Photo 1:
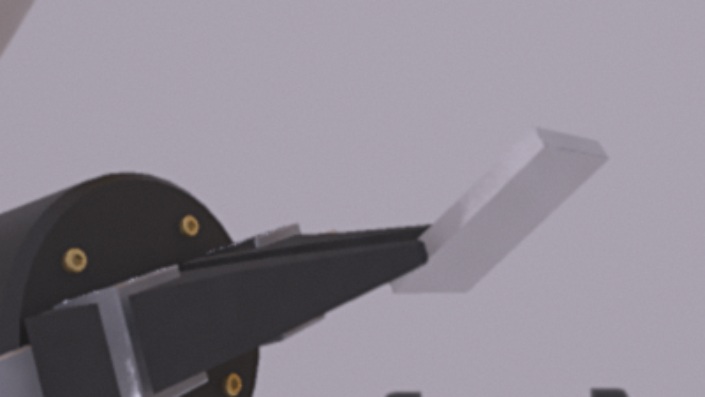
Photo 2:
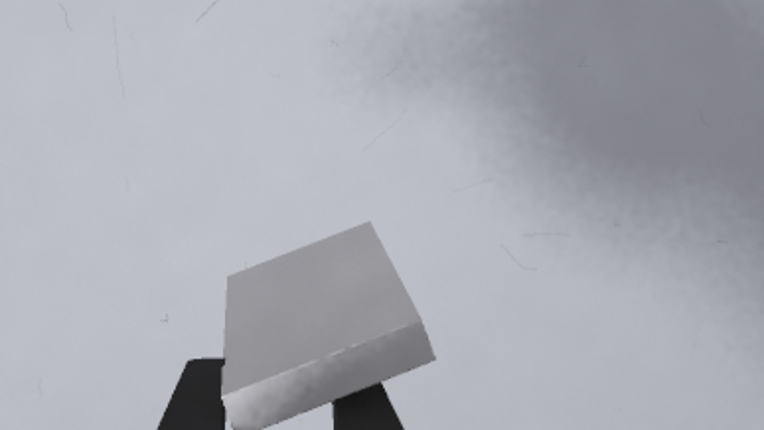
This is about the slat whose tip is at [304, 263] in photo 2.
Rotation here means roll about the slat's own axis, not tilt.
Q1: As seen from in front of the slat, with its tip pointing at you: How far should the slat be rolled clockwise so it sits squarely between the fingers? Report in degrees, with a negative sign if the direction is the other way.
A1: -20
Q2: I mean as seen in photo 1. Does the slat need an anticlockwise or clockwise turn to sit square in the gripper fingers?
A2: anticlockwise
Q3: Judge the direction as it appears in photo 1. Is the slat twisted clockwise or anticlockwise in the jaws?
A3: clockwise
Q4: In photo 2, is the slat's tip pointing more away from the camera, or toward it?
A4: away
